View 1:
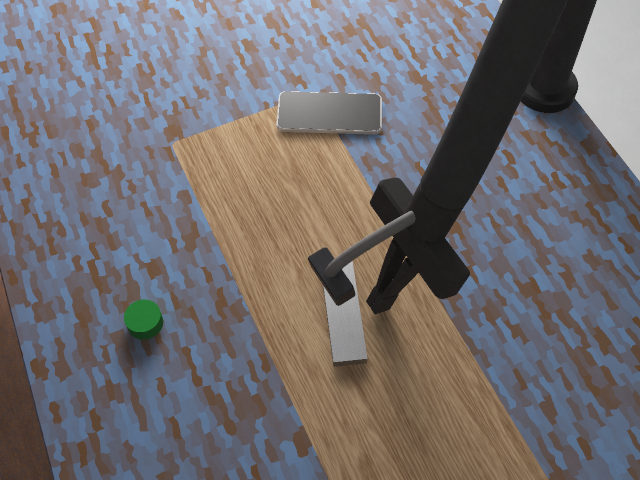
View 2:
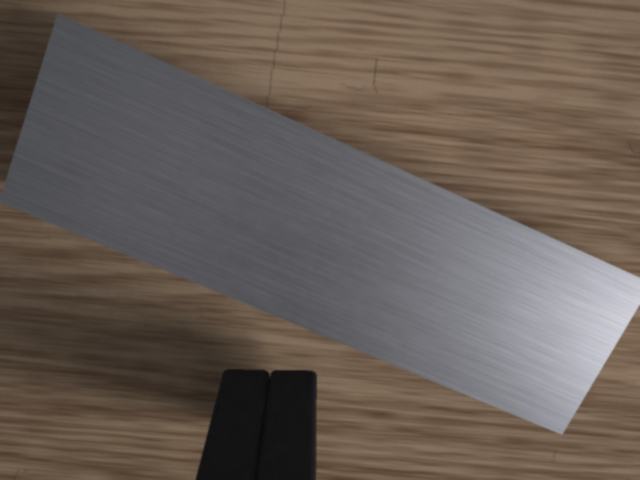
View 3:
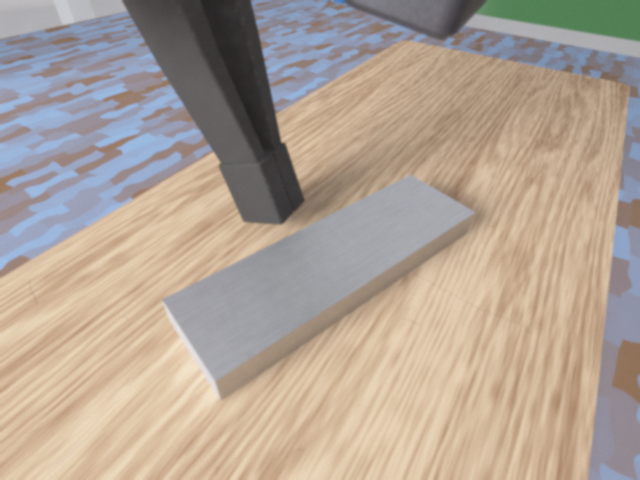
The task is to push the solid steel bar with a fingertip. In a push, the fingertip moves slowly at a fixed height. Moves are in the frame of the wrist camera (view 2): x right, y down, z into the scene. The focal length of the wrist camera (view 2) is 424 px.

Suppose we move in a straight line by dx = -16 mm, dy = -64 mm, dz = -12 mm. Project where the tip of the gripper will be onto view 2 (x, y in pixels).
(194, 137)

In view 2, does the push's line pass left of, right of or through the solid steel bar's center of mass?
Left of it

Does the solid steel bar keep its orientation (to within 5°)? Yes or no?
No
